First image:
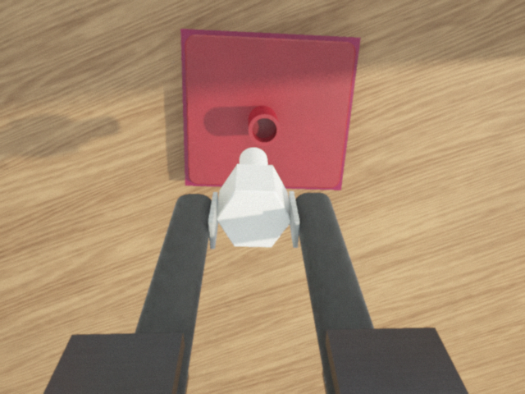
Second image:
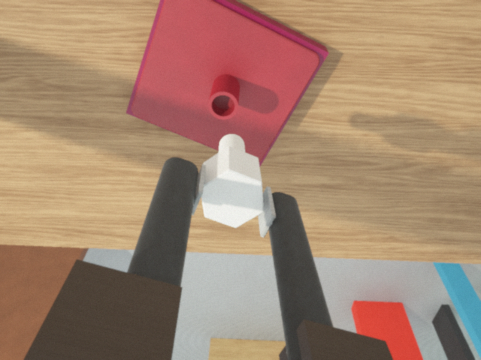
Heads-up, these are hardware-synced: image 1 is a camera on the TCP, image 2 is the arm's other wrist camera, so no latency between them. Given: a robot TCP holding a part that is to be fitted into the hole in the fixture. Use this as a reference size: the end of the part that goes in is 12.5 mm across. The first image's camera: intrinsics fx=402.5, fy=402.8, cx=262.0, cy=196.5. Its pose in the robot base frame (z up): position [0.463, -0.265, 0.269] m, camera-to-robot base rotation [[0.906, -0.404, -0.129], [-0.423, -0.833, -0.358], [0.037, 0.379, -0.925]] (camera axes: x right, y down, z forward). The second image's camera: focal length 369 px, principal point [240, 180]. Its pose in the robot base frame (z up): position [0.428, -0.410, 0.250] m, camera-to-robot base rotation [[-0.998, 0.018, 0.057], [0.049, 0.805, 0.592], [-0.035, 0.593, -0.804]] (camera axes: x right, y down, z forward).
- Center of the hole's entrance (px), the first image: [264, 130]
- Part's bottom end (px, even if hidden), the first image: [253, 159]
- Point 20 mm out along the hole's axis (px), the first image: [266, 139]
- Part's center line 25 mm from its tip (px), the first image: [253, 184]
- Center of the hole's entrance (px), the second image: [223, 106]
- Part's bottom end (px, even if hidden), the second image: [231, 144]
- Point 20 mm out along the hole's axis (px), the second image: [220, 121]
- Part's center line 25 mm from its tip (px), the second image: [232, 168]
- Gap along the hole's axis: 44.8 mm
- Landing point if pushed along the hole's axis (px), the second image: [235, 106]
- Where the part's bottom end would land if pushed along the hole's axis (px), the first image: [251, 135]
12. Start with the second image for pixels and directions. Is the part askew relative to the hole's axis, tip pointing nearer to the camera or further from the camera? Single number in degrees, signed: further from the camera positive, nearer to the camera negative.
7
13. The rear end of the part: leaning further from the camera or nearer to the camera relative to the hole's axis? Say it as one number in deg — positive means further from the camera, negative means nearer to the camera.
-7
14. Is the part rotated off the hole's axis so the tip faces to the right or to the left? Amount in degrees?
2° left
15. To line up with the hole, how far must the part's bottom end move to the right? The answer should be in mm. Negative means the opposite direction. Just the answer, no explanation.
-7.6
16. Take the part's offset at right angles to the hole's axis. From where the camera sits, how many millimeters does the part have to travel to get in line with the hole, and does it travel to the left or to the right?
7.6 mm, to the left
